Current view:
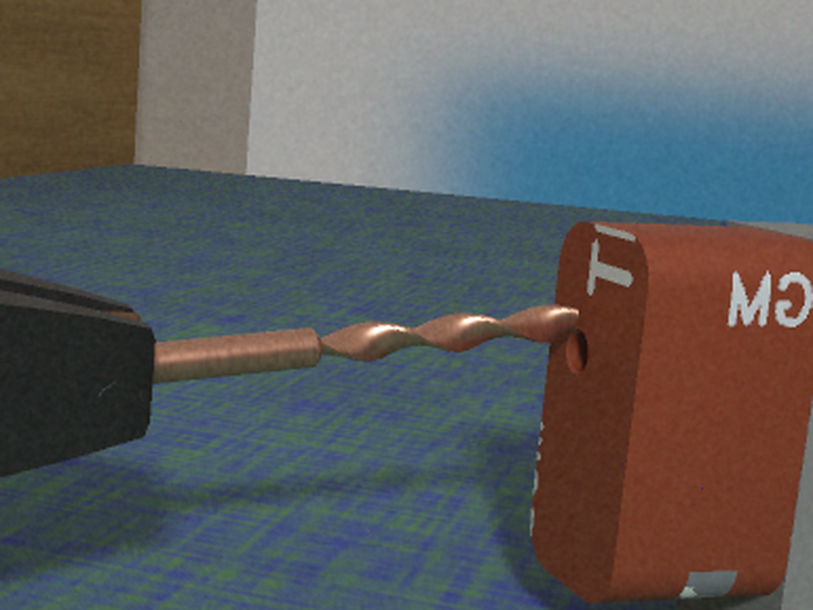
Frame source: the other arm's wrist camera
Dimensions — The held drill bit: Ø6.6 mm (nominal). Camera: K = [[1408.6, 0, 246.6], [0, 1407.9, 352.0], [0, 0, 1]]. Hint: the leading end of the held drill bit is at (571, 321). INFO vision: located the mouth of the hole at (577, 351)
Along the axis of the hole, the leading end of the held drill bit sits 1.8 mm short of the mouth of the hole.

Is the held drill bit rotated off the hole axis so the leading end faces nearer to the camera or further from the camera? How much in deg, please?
Further, 1 deg
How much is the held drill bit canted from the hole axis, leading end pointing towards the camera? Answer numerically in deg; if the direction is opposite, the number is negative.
-1
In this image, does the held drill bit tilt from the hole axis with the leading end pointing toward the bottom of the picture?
No
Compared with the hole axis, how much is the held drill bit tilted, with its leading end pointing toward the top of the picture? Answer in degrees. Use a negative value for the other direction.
6
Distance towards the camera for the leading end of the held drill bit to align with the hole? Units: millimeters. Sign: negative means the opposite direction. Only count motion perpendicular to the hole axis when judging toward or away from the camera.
-1.0
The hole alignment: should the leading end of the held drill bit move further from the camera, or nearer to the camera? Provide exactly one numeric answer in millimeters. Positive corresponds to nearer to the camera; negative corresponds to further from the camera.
-1.0
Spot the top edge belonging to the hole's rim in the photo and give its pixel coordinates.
(577, 332)
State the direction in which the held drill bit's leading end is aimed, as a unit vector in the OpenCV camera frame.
[0.95, -0.10, 0.29]
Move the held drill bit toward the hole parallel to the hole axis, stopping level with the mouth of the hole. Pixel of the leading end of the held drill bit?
(580, 321)
